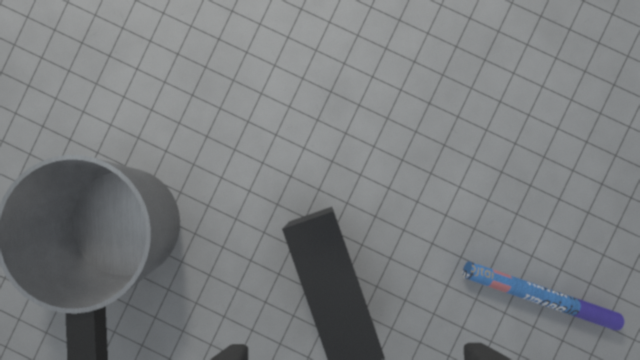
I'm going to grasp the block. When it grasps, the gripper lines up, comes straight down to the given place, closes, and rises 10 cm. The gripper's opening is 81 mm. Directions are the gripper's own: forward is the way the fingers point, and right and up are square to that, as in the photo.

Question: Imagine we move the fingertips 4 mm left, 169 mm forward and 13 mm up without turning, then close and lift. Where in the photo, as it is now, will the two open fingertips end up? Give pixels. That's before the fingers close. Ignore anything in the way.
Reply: [288, 241] and [381, 240]

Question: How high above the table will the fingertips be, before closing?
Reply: 23 mm

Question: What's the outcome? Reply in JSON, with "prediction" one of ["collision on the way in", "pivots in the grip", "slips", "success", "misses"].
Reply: {"prediction": "success"}
